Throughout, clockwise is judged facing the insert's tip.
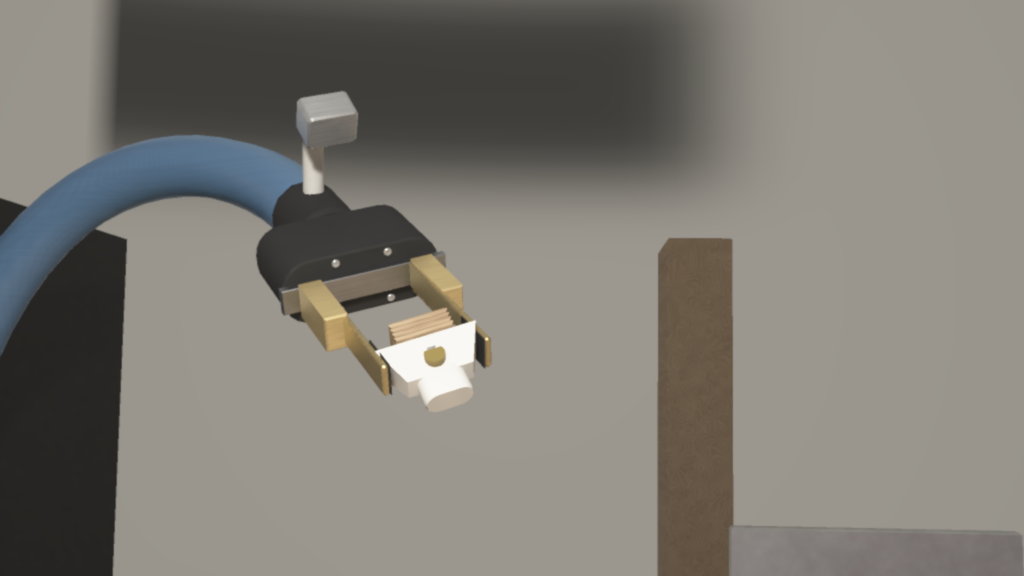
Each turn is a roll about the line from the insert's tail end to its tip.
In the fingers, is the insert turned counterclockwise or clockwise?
Counterclockwise

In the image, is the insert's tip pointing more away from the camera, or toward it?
Toward
